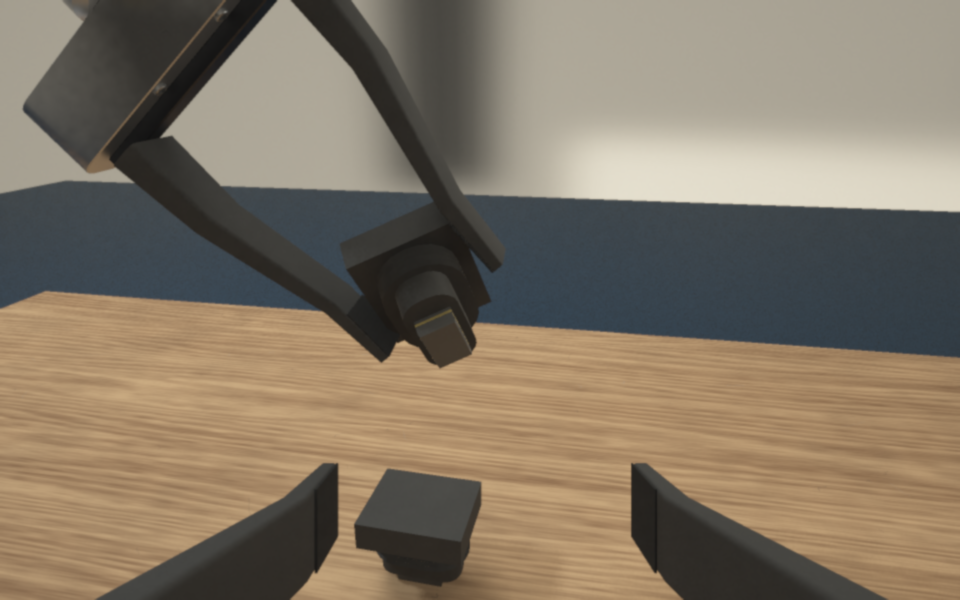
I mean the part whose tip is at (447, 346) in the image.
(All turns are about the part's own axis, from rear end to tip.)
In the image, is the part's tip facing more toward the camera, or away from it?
Toward
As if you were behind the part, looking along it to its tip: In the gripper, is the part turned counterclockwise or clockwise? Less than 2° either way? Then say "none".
Counterclockwise
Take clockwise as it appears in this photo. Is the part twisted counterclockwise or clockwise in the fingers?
Clockwise
